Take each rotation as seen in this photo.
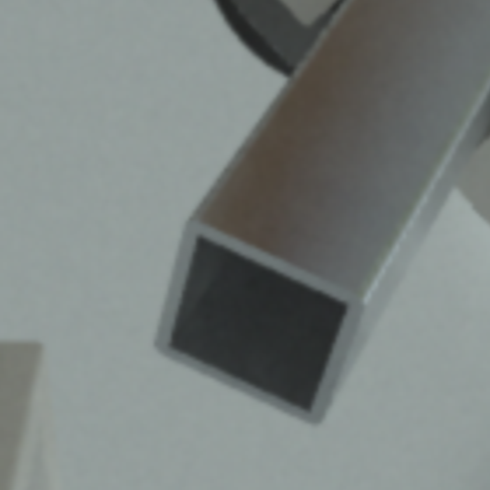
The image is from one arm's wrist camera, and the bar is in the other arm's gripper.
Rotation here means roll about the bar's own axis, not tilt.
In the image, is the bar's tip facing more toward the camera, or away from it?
toward
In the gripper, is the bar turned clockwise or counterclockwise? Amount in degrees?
28.1 degrees counterclockwise
